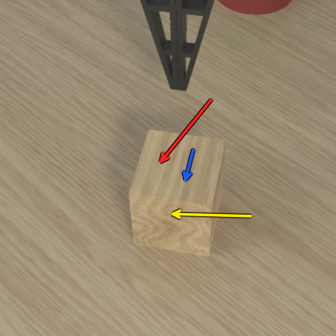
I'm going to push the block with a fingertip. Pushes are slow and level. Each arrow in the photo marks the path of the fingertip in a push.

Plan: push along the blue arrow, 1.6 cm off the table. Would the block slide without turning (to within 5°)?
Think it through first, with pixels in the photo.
The push goes from [193, 149] to [185, 179].
In the photo, it goes mostly down.
The center of mass is at [179, 193]. Projected to the push's height, it's at [179, 200].
The push's line passes through the center of mass.
Pushing down, through the center of mass, slides it with almost no turn.
Answer: Yes
